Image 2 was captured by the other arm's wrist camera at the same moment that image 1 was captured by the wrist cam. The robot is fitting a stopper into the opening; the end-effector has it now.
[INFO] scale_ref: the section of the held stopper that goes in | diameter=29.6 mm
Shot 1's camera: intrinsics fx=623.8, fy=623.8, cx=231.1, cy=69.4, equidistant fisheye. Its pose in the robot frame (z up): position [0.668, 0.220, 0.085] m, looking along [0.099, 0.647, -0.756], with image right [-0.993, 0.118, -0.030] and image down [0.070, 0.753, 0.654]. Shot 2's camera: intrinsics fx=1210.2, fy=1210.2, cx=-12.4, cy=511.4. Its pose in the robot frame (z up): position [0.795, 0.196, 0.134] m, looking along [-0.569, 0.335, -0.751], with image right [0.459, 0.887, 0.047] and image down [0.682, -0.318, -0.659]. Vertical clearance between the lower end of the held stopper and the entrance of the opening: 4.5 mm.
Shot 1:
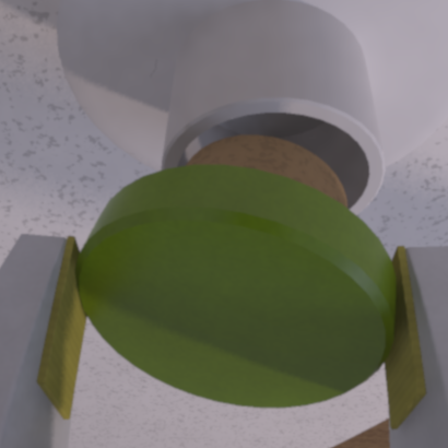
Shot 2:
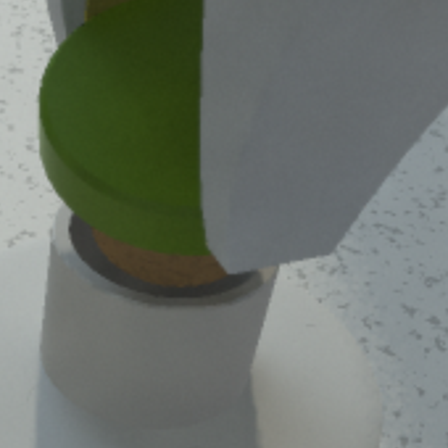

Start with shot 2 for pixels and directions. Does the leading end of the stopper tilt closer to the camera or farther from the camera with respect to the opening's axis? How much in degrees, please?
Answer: 14 deg farther
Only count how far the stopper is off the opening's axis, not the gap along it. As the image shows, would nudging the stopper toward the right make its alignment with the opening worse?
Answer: Yes
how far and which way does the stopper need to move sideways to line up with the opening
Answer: 0.9 mm left
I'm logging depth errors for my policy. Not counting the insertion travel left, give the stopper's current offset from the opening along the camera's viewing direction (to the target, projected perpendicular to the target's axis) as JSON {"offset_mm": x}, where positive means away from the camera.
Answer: {"offset_mm": -1.5}
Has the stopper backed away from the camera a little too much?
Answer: No
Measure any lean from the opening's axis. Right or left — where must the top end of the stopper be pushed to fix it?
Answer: It must be pushed to the right.
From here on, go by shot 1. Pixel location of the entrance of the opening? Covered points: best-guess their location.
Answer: (273, 180)
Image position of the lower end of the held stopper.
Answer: (262, 203)
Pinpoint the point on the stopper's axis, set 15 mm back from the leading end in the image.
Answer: (241, 276)
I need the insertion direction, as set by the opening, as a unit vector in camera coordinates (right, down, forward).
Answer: [0.03, -0.65, 0.76]
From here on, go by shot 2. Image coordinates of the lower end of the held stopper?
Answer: (176, 217)
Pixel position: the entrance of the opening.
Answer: (167, 235)
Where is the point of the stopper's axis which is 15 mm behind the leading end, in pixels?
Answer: (187, 144)
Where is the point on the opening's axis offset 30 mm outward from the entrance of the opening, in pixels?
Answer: (202, 51)
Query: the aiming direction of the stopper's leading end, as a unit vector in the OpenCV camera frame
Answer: [0.04, 0.46, 0.88]
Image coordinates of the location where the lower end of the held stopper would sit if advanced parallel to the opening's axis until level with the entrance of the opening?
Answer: (172, 242)
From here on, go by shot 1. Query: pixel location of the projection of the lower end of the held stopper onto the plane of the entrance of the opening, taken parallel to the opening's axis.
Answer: (262, 180)
